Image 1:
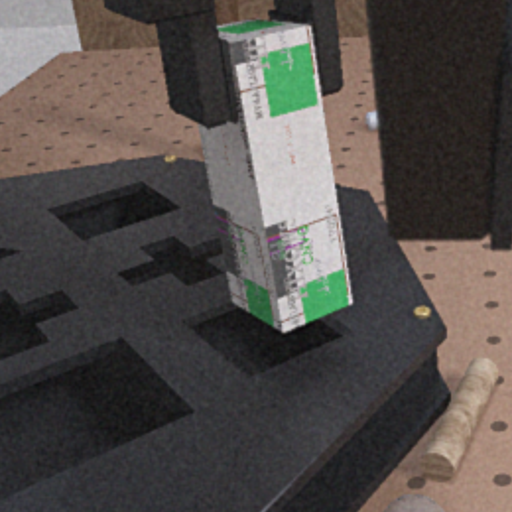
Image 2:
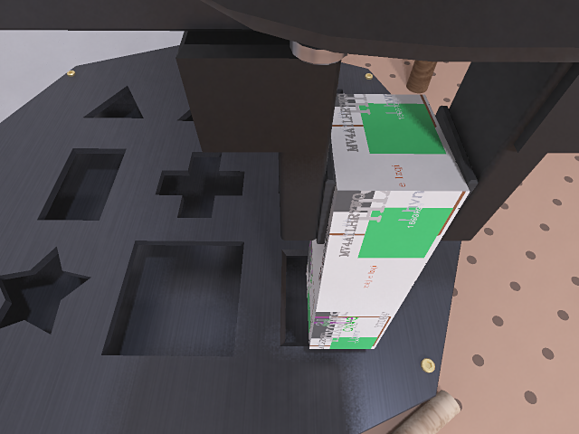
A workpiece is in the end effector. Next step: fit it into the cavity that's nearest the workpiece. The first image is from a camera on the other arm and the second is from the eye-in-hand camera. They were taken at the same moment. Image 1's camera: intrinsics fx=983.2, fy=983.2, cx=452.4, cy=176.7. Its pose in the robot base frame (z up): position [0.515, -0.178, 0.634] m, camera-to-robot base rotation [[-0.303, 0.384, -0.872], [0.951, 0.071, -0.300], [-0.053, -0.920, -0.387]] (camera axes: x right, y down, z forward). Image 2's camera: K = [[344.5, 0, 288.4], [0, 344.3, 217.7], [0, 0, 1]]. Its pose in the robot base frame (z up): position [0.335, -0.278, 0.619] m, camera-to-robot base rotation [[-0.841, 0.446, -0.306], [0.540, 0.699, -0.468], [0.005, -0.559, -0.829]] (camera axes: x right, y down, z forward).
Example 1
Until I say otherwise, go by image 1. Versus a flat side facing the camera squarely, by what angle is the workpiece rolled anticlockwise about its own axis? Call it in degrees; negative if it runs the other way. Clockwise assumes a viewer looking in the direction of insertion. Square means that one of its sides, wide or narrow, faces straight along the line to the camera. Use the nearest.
26
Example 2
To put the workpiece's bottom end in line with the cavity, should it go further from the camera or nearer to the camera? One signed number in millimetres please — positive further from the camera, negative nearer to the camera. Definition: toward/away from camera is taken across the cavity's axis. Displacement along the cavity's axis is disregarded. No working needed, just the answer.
6.7
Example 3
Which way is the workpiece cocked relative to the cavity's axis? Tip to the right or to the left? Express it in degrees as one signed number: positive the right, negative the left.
2
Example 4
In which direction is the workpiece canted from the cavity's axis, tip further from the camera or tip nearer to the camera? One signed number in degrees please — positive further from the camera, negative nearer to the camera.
-5
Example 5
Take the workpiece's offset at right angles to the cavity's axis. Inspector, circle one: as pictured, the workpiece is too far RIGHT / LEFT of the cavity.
Right
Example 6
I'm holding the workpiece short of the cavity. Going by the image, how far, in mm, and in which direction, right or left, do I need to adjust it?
8.2 mm, left
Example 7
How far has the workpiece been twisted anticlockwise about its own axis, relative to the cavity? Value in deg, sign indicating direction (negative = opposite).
1
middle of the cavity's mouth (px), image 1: (265, 325)
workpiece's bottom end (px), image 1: (291, 302)
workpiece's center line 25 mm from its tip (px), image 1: (277, 222)
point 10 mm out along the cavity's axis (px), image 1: (261, 296)
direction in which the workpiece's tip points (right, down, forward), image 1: [0.10, 0.94, 0.32]
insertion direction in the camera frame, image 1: [0.05, 0.92, 0.39]
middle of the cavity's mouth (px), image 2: (322, 294)
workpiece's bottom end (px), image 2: (337, 308)
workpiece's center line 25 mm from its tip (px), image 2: (347, 275)
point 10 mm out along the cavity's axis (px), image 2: (324, 284)
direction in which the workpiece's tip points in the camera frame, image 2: [-0.01, 0.63, 0.77]
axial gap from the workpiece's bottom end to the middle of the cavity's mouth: 10.2 mm
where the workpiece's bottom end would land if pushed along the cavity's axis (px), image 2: (334, 317)
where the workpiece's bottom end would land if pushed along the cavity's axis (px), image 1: (295, 332)
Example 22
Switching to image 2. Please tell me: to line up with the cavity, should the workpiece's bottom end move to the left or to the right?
left
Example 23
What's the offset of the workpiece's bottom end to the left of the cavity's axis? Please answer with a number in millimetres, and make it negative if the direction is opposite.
-7.3
